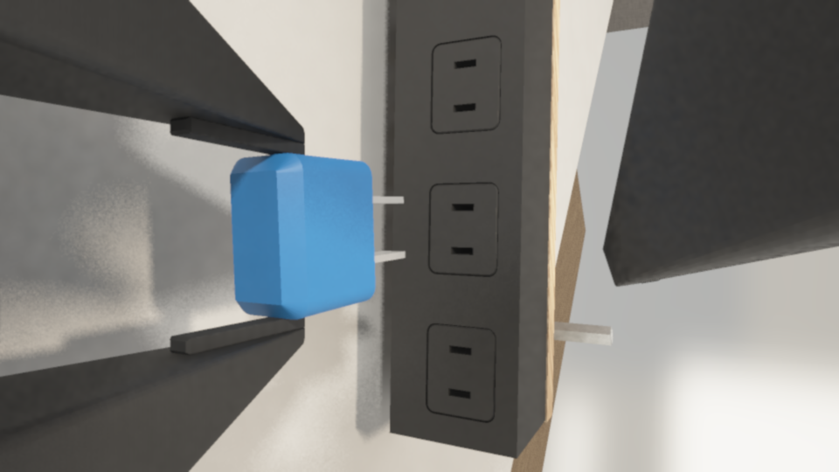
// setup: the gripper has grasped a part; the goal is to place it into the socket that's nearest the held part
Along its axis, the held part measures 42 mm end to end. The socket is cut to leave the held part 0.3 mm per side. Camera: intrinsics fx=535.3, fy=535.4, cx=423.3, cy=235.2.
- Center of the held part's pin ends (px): [393, 227]
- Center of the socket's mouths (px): [462, 229]
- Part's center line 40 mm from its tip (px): [266, 237]
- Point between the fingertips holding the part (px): [297, 235]
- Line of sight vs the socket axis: 22°
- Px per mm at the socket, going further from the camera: 3.2
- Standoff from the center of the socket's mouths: 34.9 mm
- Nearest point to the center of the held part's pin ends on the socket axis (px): [407, 227]
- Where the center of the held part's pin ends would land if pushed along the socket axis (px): [451, 229]
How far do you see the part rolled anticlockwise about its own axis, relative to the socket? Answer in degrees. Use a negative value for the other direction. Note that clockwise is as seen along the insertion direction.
+1
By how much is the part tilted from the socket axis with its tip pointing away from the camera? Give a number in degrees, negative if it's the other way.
-4
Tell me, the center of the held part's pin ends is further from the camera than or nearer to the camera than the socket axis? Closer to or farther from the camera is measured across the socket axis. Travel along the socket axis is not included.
Further
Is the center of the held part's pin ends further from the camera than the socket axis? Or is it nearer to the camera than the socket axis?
Further
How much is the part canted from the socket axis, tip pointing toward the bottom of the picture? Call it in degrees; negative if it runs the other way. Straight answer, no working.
-3
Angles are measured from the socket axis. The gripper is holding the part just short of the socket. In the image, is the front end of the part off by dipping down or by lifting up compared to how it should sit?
up
